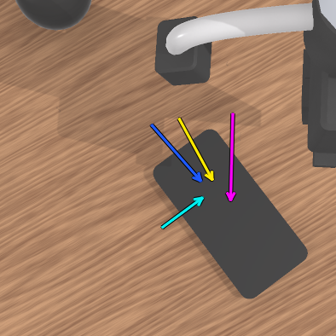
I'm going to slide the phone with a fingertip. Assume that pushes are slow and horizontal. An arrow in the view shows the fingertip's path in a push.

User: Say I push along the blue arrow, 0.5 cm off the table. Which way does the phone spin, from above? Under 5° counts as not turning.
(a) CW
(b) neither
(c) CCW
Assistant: b
